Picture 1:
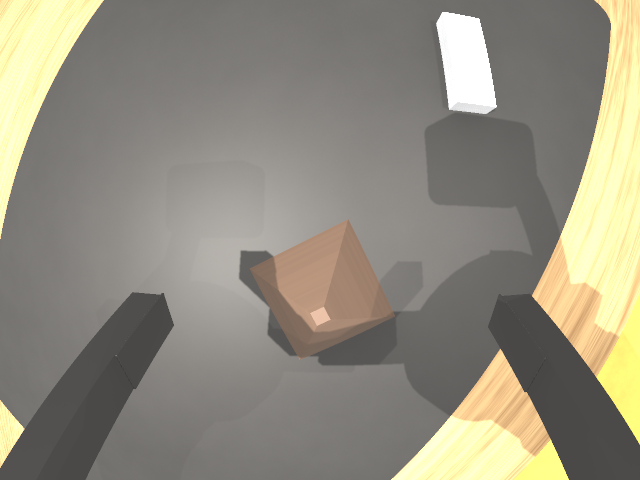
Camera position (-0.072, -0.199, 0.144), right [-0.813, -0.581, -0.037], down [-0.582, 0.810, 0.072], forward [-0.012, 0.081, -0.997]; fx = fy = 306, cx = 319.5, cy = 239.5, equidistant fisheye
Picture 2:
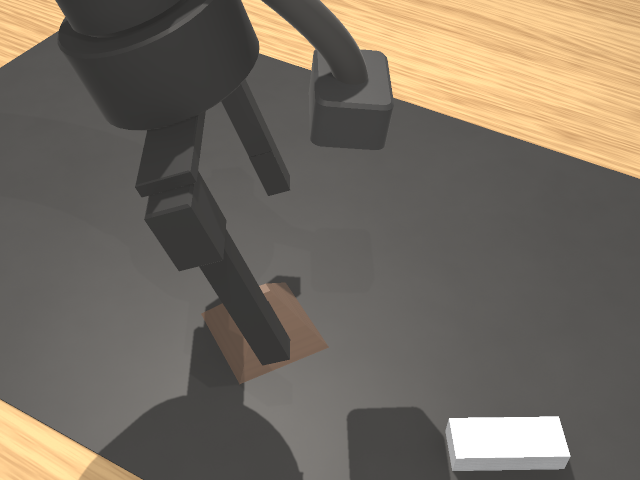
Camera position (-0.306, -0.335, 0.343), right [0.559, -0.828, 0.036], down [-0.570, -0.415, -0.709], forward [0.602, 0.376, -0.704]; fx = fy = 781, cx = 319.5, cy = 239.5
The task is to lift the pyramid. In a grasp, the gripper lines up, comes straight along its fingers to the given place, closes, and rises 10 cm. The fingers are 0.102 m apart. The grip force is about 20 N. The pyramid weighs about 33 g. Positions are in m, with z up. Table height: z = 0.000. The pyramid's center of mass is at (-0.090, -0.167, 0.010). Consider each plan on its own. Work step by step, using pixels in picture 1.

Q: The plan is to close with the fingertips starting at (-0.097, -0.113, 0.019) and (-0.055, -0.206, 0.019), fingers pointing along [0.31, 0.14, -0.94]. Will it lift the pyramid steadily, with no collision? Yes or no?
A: Open fingertips: (268, 396) and (307, 178)
Their height above the table: 0.019 m
Way in: clear.
The fingers overlap it by 0.019 m from their tips.
They meet a corner or a slope.
That's too steep for friction to hold.
Answer: No

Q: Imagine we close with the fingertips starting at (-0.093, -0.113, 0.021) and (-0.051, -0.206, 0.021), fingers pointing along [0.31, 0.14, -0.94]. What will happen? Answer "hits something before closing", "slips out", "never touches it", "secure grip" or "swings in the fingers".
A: Open fingertips: (260, 394) and (299, 173)
Their height above the table: 0.021 m
Way in: clear.
The fingers overlap it by 0.010 m from their tips.
They meet a corner or a slope.
That's too steep for friction to hold.
Answer: slips out
